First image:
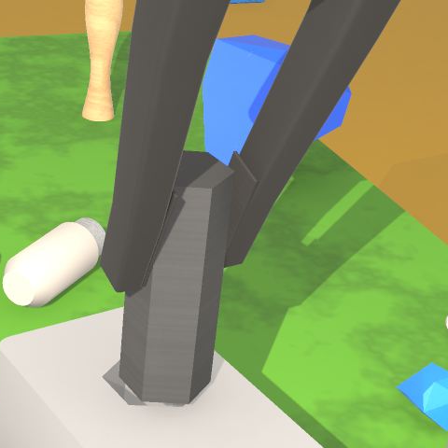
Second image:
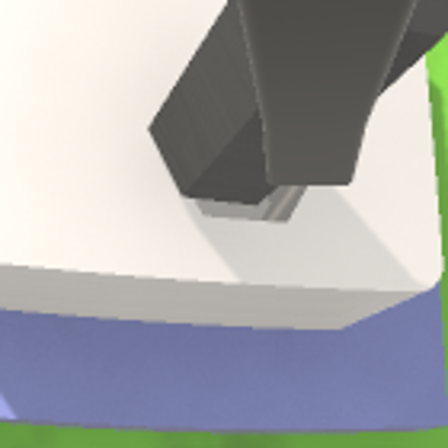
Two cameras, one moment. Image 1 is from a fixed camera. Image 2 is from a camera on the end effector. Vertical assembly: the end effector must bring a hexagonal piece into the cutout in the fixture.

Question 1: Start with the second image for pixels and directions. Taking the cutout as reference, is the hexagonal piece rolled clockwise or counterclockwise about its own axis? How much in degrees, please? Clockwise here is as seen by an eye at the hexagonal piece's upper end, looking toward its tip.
Clockwise, 2°
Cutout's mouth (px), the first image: (154, 378)
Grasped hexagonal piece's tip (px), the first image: (164, 379)
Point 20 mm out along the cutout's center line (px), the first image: (159, 320)
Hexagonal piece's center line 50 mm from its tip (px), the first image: (179, 223)
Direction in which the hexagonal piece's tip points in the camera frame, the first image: [-0.08, 0.89, 0.46]
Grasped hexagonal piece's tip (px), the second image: (221, 138)
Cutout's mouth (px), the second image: (245, 148)
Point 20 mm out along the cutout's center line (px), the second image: (283, 106)
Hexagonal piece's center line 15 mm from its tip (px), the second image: (248, 106)
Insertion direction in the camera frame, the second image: [-0.35, 0.44, 0.83]
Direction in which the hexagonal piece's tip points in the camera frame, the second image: [-0.35, 0.44, 0.83]
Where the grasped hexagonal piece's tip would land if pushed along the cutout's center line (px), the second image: (216, 145)
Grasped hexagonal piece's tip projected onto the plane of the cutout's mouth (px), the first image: (163, 388)
